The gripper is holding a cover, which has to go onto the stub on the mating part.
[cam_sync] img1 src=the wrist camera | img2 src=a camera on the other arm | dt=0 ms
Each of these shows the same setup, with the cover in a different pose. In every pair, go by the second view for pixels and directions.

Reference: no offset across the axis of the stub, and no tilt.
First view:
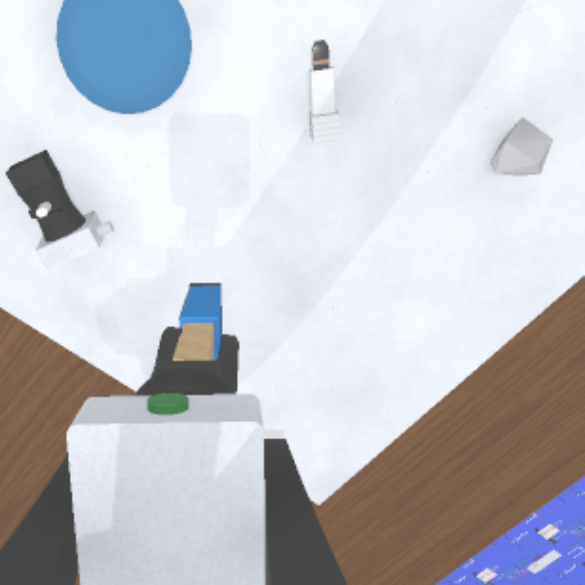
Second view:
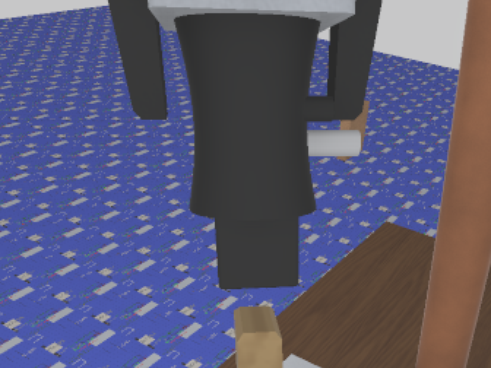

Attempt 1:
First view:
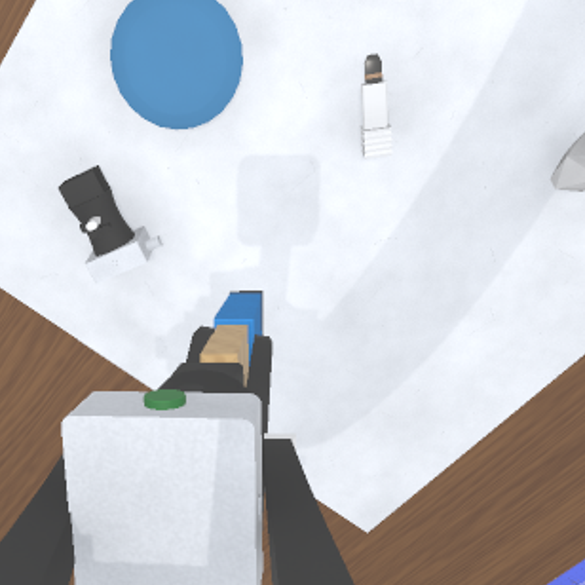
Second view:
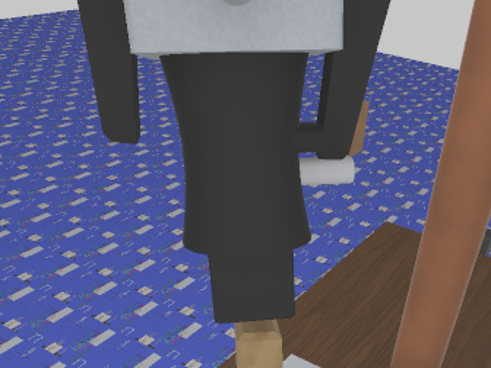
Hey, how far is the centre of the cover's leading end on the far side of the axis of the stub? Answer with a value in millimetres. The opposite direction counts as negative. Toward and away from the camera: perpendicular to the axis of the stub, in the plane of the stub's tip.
-3.5

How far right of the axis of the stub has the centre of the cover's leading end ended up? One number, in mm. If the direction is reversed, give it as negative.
-0.9

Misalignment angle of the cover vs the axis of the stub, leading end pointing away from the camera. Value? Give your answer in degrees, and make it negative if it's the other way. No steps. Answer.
1.2

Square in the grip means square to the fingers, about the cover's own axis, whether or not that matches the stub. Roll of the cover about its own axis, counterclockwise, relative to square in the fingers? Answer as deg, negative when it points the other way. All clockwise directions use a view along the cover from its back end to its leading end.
0.0

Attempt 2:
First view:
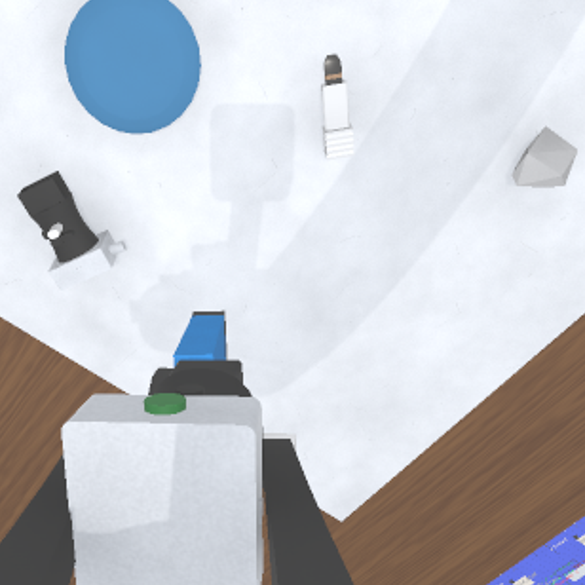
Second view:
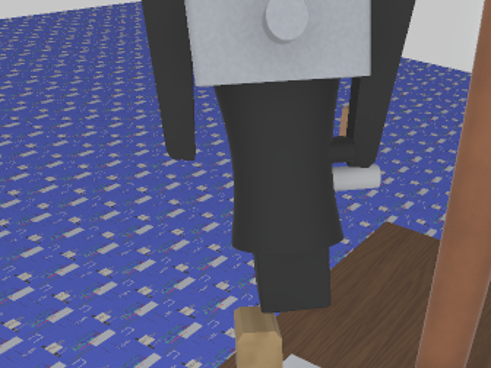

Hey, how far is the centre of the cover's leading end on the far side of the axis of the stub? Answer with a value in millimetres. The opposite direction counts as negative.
10.9

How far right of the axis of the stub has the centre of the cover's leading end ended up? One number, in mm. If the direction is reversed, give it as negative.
8.0

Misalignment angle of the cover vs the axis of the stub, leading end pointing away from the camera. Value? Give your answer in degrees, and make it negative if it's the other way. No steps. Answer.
0.4

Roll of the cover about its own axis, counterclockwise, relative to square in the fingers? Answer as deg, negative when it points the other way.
0.0
